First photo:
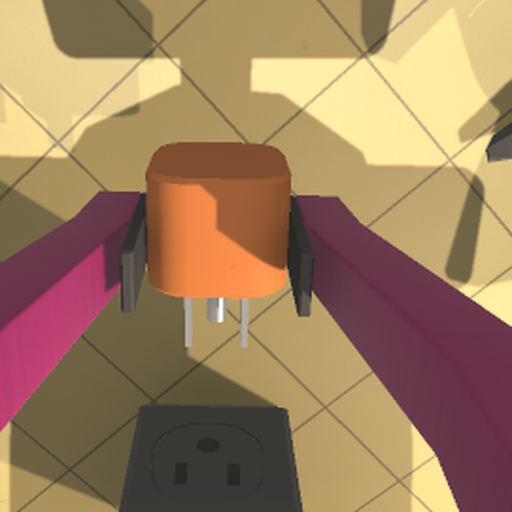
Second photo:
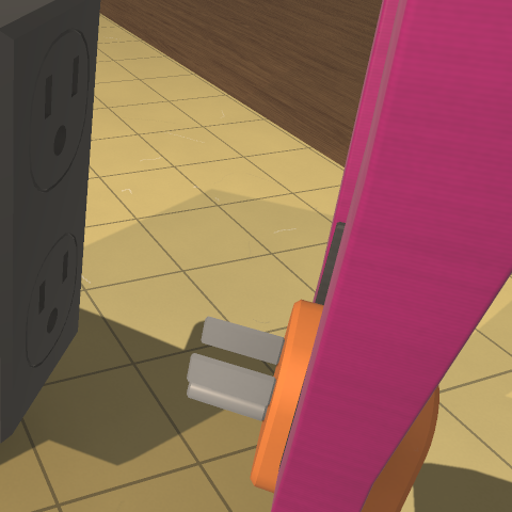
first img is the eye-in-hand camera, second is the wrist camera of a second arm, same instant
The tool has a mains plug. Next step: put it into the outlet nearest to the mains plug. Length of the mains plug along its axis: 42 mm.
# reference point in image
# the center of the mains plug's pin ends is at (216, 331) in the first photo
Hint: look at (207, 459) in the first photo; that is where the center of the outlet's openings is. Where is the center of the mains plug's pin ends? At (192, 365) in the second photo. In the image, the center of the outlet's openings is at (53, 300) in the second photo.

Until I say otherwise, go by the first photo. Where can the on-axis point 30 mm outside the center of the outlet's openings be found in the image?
(209, 352)
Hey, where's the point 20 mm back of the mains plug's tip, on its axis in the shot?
(217, 252)
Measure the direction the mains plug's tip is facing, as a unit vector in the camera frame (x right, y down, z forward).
[-0.02, 0.94, 0.33]
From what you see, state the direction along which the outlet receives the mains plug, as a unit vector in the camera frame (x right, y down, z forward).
[-0.03, 0.94, 0.33]
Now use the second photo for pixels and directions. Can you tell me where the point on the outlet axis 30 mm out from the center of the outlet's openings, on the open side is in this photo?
(183, 339)
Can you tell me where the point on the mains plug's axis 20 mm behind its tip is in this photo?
(290, 395)
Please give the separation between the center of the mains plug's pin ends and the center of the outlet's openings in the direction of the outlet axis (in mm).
33
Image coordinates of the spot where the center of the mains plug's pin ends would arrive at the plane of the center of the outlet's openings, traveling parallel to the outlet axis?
(50, 321)
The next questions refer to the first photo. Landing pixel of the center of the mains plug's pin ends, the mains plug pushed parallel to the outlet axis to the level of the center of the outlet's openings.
(213, 447)
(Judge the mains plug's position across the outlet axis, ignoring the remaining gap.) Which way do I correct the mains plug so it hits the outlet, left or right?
left
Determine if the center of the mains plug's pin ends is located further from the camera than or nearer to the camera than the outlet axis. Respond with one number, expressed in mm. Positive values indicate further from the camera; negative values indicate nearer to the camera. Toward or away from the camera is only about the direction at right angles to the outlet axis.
5
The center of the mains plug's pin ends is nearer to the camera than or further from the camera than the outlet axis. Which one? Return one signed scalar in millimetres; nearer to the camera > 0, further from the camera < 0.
-5
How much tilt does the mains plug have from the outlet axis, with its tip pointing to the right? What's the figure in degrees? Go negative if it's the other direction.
0
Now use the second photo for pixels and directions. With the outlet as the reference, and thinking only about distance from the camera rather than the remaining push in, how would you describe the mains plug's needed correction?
Closer to the camera
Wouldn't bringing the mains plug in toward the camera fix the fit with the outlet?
Yes
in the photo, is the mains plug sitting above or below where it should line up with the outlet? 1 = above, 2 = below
2
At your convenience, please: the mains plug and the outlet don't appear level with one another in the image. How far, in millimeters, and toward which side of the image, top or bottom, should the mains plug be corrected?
Toward the top, 5 mm
